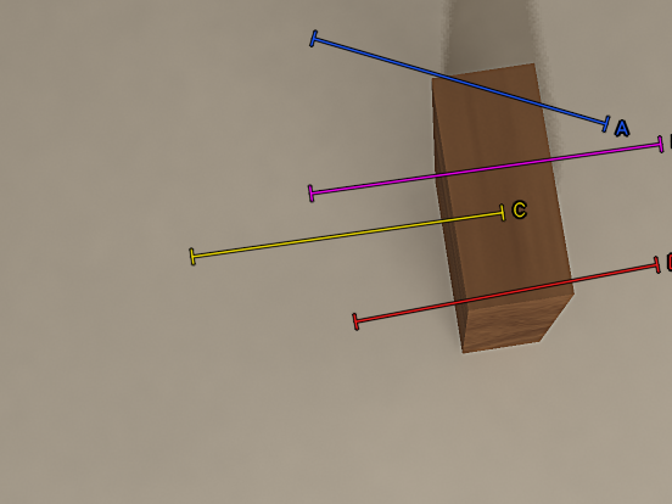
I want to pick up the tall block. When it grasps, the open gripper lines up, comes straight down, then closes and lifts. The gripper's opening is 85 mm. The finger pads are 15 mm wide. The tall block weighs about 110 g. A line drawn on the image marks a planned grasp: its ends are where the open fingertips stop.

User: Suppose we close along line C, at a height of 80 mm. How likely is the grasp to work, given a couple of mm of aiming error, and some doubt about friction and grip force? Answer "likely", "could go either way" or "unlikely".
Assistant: unlikely
